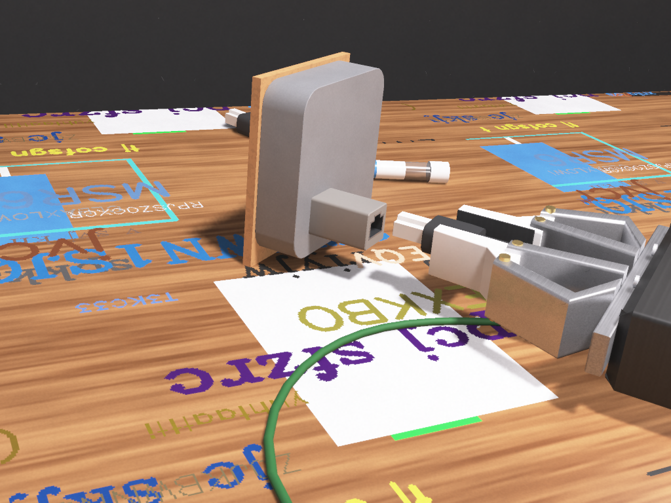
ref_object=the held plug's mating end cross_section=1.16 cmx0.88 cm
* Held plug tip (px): (398, 224)
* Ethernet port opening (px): (376, 226)
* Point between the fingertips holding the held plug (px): (446, 238)
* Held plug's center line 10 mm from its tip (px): (419, 230)
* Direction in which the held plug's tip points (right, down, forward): [-0.87, -0.27, 0.41]

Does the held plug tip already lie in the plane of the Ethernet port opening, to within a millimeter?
No
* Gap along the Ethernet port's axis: 9.6 mm
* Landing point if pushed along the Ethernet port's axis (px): (379, 218)

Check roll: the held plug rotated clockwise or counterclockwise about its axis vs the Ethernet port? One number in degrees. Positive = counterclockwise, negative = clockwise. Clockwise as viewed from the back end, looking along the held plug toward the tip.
2

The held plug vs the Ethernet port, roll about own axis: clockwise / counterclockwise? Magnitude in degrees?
Counterclockwise, 2 deg

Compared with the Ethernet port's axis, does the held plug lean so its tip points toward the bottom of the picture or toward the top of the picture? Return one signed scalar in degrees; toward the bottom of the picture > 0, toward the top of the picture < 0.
0
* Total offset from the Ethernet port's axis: 3.8 mm
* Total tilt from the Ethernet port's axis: 0 deg
